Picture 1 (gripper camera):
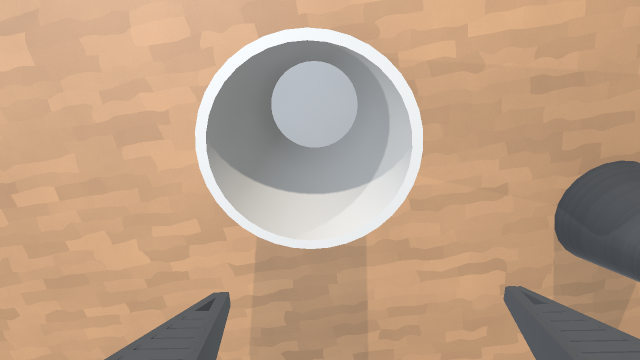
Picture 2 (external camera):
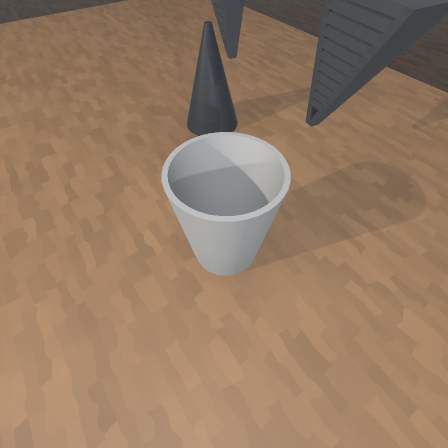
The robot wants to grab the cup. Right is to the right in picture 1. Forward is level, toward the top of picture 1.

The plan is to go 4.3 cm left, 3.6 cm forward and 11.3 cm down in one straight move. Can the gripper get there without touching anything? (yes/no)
no
